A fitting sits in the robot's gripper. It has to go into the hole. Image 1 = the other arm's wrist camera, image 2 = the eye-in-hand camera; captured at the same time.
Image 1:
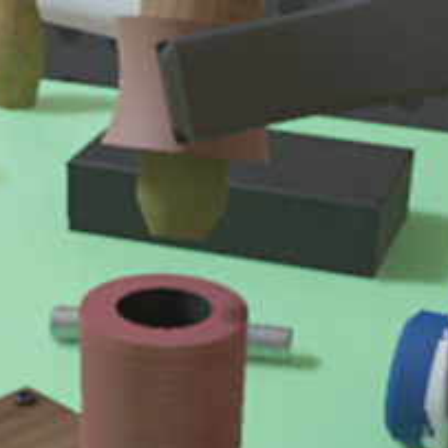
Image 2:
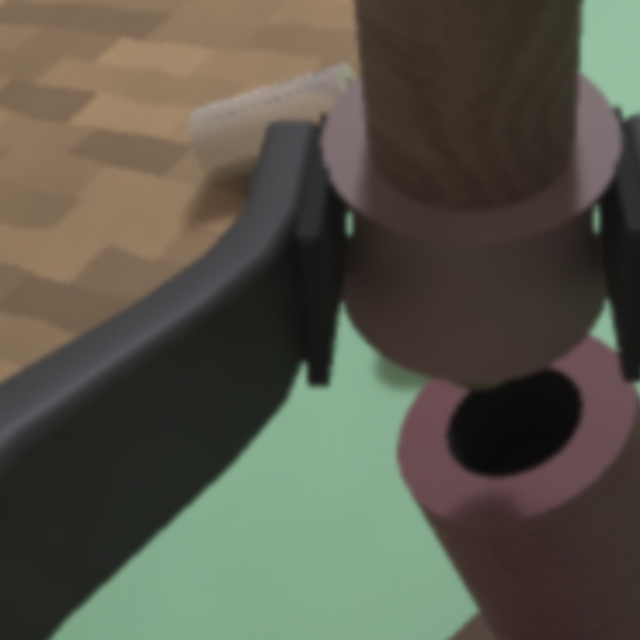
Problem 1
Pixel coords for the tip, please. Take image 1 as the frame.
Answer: (177, 236)

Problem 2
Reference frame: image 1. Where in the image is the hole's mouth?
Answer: (164, 307)

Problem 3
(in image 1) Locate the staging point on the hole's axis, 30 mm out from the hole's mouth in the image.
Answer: (167, 115)

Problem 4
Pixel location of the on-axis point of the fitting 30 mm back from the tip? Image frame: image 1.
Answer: (199, 27)

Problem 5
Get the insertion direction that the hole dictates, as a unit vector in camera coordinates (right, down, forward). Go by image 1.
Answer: [-0.05, 0.83, 0.55]

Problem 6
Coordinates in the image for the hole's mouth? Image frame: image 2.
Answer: (513, 419)

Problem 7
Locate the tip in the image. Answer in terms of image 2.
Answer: (475, 357)

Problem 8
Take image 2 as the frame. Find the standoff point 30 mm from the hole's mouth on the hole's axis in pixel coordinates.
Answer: (410, 208)

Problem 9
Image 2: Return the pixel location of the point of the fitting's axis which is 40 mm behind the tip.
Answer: (469, 40)

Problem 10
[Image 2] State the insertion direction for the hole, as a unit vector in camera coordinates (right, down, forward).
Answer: [0.34, 0.74, 0.58]

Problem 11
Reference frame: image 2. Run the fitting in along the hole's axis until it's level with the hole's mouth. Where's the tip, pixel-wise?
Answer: (513, 432)

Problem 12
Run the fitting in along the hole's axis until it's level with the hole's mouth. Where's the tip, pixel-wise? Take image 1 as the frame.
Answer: (175, 307)

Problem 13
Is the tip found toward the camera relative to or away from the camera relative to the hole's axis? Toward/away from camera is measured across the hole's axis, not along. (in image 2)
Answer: toward

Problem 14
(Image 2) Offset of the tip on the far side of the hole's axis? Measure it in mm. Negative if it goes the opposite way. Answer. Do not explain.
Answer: -1.7

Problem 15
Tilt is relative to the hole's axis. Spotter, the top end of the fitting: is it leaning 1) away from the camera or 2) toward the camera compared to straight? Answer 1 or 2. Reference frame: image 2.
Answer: 2

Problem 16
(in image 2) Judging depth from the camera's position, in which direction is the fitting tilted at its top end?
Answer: Toward the camera's position

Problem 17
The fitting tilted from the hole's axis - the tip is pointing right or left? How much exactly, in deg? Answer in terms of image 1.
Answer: left, 4.8°

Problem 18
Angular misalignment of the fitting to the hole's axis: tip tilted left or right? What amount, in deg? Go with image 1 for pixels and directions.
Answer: left, 4.8°
